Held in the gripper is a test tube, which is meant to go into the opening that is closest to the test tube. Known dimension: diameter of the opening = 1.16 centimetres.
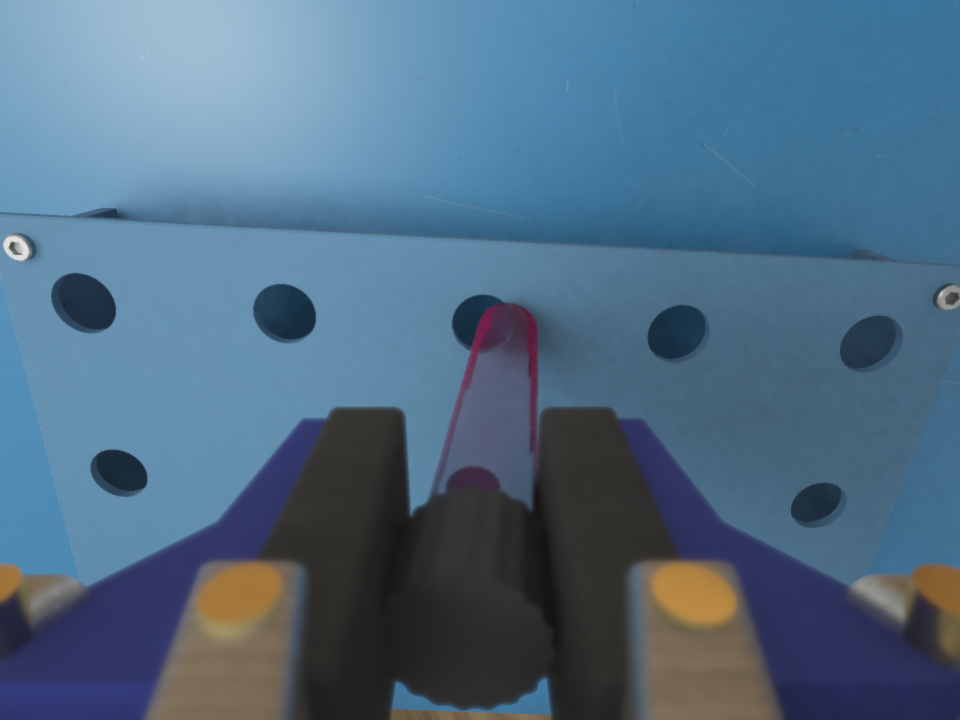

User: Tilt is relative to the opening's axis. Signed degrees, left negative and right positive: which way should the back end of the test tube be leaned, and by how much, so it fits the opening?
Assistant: +5°

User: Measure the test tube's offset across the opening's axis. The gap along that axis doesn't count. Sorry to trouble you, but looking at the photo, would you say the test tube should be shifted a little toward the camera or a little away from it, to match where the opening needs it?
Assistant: toward

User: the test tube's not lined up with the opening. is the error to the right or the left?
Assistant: to the right

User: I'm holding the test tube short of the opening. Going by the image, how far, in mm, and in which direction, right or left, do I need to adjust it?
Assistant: 4.5 mm, left

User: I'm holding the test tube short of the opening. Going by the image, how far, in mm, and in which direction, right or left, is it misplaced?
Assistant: 4.5 mm, right
